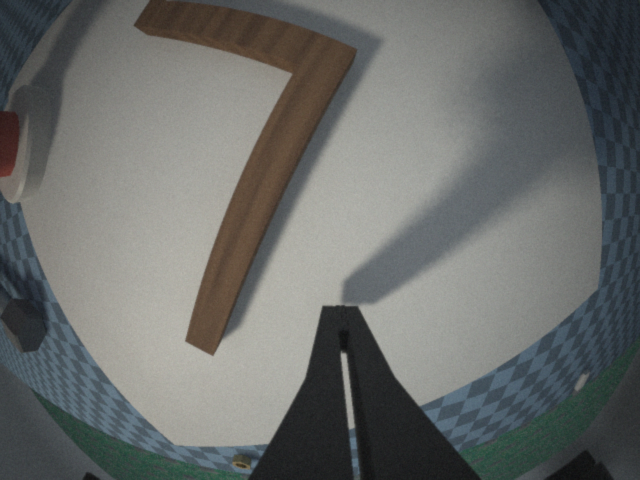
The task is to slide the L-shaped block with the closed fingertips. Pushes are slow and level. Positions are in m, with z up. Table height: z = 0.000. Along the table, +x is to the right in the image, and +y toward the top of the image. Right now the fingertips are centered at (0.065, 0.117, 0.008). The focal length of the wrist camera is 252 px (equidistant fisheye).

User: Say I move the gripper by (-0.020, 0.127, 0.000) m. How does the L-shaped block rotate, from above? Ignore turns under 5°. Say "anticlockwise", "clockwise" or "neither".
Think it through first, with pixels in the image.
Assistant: The push goes from (339, 315) to (292, 22).
In the image, it goes mostly up.
The center of mass is at (233, 131).
The push's line passes right of the center of mass.
Pushing up, right of the center of mass, turns it counterclockwise.
Answer: anticlockwise

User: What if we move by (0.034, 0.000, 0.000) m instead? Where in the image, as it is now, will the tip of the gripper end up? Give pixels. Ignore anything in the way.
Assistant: (410, 312)

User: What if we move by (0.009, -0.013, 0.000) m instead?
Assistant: (357, 337)

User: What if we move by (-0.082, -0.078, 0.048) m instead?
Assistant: (182, 464)

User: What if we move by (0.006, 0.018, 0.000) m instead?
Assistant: (354, 279)
